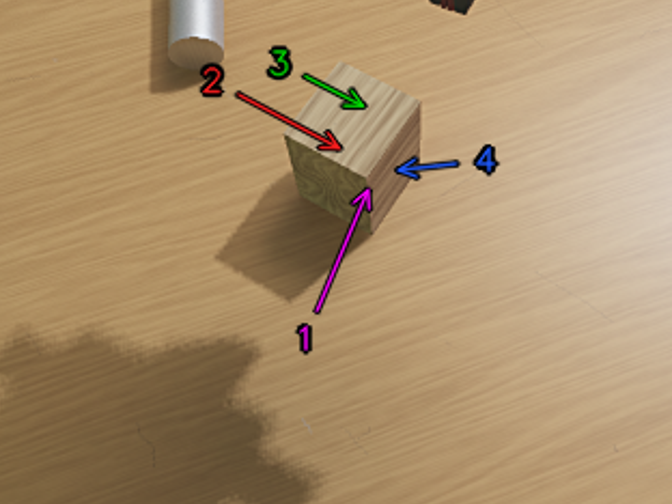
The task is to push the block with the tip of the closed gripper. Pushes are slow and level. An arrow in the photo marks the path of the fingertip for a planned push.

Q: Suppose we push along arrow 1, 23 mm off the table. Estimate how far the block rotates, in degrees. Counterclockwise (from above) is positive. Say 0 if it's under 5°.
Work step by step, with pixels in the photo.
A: The push goes from [316, 311] to [367, 190].
In the photo, it goes mostly up.
The center of mass is at [356, 150].
The push's line passes right of the center of mass.
Pushing up, right of the center of mass, turns it counterclockwise.
Answer: 22
